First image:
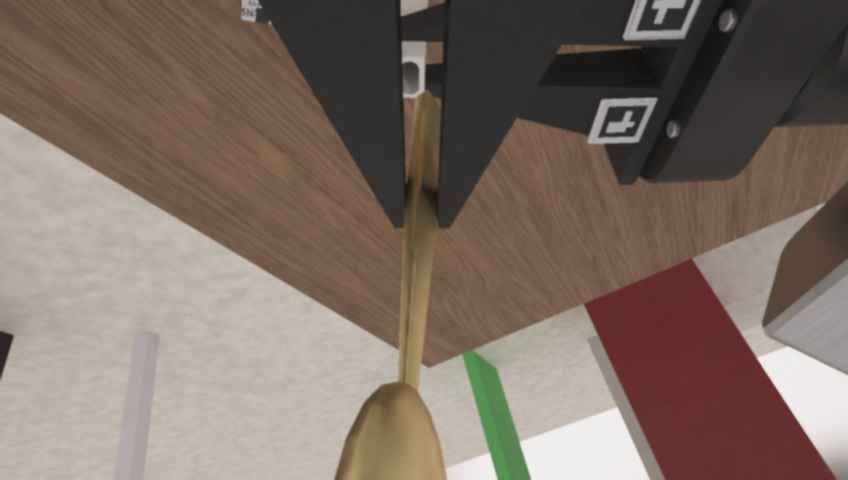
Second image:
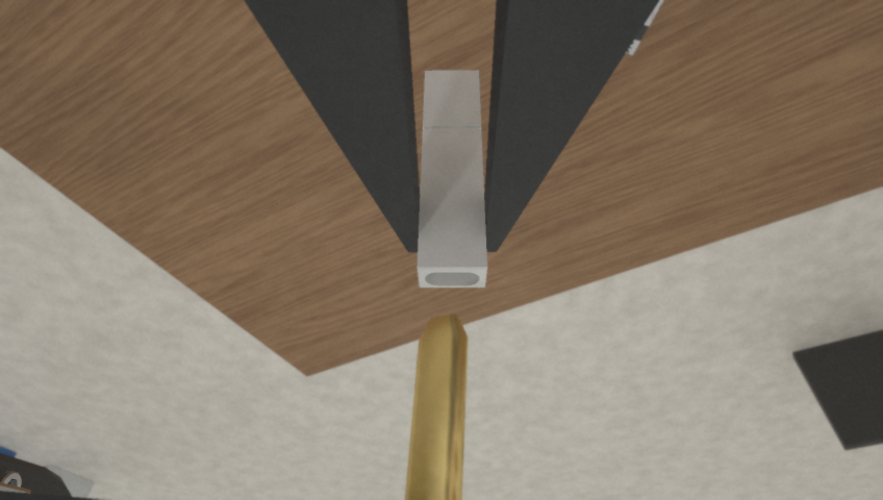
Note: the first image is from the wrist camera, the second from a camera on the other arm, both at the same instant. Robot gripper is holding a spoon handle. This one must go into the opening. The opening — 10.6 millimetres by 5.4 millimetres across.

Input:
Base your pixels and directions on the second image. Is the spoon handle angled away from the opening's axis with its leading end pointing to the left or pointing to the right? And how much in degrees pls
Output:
right, 3 deg
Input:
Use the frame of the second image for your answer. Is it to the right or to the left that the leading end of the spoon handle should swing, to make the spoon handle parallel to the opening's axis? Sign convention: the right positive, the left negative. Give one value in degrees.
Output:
-3
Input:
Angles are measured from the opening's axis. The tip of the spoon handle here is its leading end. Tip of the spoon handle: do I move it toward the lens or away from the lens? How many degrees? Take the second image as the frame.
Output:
Away from the lens, 2°
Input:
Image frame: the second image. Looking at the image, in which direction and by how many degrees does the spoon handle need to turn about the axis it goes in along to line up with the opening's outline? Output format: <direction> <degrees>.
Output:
clockwise 32
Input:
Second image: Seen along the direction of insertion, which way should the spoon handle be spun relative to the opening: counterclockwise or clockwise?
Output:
It should be spun clockwise.
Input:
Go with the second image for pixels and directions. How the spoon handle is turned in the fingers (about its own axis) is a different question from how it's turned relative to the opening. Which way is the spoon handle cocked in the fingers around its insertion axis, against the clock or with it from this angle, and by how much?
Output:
Against the clock, 32°
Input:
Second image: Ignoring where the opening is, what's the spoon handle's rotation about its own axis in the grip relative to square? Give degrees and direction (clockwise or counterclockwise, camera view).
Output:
32° counterclockwise
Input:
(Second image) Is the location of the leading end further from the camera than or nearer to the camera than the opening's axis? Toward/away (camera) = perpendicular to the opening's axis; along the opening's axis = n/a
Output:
nearer
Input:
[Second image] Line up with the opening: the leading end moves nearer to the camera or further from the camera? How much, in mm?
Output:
further, 5.6 mm
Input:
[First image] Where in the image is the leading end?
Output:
(429, 99)
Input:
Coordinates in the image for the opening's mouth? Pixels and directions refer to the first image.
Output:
(409, 78)
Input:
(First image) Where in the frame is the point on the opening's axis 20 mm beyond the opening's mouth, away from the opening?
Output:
(406, 126)
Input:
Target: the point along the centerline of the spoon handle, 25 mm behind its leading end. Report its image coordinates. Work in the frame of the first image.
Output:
(424, 162)
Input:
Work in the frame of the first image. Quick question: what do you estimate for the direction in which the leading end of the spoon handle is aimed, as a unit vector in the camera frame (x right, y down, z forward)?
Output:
[0.05, -0.75, 0.65]
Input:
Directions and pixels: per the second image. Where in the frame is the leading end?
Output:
(444, 318)
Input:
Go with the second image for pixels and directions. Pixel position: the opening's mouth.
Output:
(452, 279)
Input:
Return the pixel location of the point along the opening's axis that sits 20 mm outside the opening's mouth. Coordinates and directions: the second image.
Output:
(452, 380)
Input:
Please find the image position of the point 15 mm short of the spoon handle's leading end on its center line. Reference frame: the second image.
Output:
(438, 406)
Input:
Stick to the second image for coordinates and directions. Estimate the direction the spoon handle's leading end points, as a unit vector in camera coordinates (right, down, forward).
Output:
[0.06, -0.86, 0.51]
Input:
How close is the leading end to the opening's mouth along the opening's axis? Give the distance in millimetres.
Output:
10.8 mm
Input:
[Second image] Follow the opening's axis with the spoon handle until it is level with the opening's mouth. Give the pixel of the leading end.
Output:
(444, 264)
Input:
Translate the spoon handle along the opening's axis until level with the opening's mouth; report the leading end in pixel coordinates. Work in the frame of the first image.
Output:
(430, 74)
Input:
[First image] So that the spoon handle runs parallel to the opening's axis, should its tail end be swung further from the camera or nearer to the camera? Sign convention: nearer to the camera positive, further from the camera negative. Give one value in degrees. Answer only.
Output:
-3
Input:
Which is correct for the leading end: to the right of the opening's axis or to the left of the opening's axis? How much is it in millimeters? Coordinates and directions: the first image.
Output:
right, 5.5 mm
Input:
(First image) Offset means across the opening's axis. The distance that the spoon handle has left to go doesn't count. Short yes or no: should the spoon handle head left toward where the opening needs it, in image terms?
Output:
Yes
